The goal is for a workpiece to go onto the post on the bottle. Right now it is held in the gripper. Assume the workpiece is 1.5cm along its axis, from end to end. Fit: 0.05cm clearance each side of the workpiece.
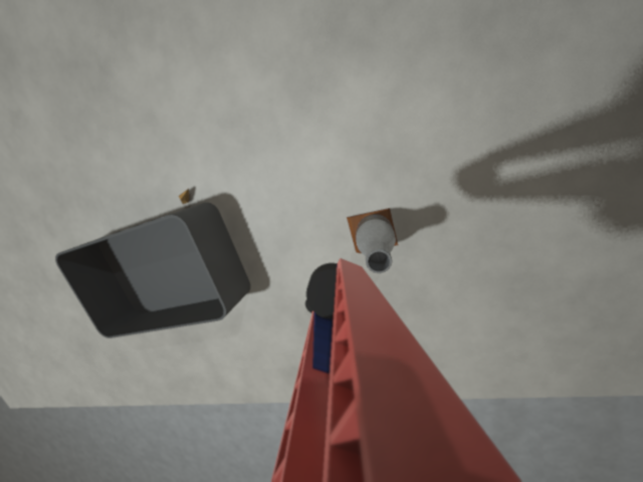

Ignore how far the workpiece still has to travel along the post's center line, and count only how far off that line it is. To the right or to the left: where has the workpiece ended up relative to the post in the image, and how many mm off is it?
To the left, 27.3 mm
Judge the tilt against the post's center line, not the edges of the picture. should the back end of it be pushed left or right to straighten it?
left
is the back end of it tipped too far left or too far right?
right
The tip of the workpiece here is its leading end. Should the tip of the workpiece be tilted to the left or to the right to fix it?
The tip should be tilted to the right.
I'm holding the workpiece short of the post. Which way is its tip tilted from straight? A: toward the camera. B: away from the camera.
B
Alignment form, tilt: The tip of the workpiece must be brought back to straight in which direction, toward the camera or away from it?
The tip must be brought back 11° toward the camera.
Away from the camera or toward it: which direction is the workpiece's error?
Toward the camera.
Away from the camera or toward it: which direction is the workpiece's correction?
Away from the camera.
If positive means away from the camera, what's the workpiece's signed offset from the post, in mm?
-12.4 mm
